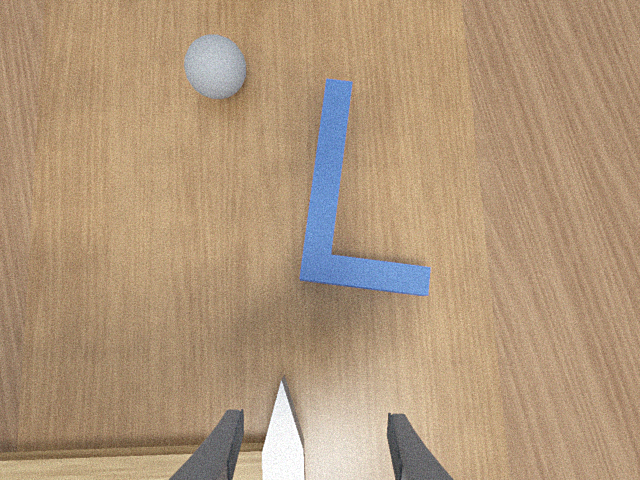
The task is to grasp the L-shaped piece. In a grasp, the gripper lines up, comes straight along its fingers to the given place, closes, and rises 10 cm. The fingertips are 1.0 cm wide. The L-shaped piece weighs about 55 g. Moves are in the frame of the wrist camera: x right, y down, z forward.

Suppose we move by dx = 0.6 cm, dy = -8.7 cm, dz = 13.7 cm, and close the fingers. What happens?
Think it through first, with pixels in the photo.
Open fingertips: [287, 208] and [364, 209]
Their height above the table: 1.0 cm
Way in: clear.
The fingers overlap it by 1.0 cm from their tips.
Width at the pads: 1.8 cm
Once gripped, the pads press on it about 5° from head-on.
Weight: about 55 g
Center of mass: [342, 209]
The pads can hold that.
Answer: It's held firmly, and lifts cleanly.

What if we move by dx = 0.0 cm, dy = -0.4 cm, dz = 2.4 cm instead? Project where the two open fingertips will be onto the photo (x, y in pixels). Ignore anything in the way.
[253, 388] and [378, 391]

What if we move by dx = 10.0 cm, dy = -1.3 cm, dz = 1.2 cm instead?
[506, 373] and [639, 376]

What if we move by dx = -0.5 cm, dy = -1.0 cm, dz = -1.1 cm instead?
[224, 405] and [379, 408]

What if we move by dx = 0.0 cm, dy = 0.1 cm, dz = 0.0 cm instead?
[244, 421] and [387, 425]

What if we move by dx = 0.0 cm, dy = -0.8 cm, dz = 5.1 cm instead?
[262, 360] and [371, 363]
